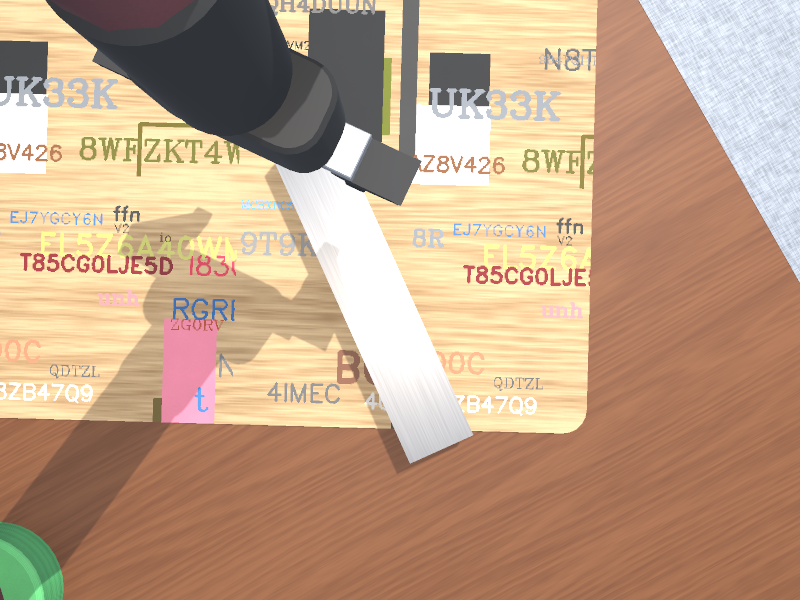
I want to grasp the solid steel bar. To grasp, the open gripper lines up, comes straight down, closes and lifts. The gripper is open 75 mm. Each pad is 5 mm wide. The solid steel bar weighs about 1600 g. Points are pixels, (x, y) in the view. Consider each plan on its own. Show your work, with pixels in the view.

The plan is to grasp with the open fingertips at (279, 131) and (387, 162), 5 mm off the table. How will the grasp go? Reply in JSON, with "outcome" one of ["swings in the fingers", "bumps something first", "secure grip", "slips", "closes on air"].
Way in: clear.
The fingers overlap it by 16 mm from their tips.
They meet a corner or a slope.
That's too steep for friction to hold.
Answer: {"outcome": "slips"}

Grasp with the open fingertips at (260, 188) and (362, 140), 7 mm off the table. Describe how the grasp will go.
Way in: clear.
The fingers overlap it by 14 mm from their tips.
Width at the pads: 43 mm
Once gripped, the pads press on it head-on.
Weight: about 1600 g
Center of mass: (372, 293), 95 mm horizontally from the middle of where it's gripped
That's more twist than the pads can resist.
Answer: It swings in the fingers, since they grip too far from its center of mass.
